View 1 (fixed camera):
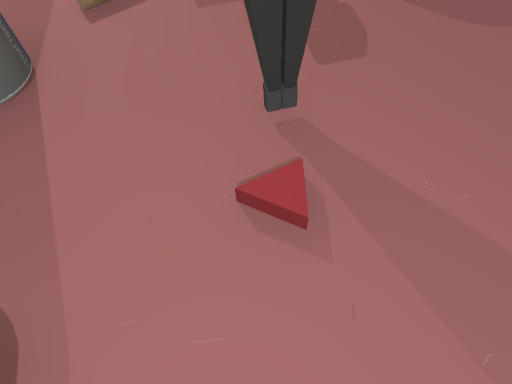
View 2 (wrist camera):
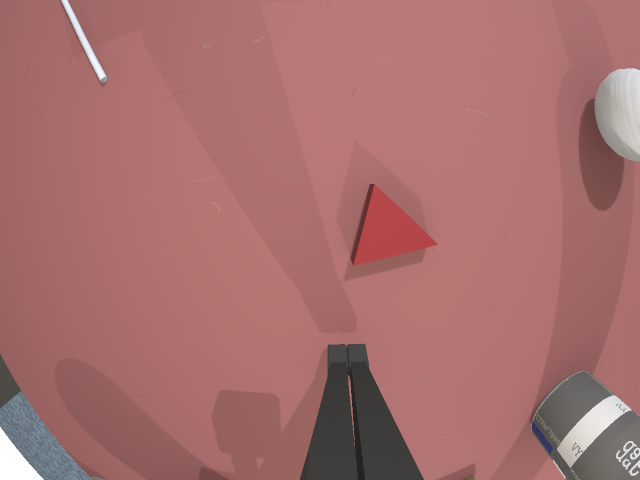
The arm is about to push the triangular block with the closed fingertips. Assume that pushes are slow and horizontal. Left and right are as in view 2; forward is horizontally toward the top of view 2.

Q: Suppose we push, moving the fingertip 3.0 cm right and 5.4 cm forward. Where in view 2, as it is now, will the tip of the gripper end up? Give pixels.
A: (418, 239)

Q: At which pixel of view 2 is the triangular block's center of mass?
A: (386, 229)

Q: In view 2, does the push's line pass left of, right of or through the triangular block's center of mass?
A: Right of it

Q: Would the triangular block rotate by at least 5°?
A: Yes

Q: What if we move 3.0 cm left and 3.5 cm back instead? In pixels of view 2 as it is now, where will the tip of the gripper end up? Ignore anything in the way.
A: (287, 401)

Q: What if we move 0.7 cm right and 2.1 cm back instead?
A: (359, 382)

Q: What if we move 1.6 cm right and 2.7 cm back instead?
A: (374, 391)
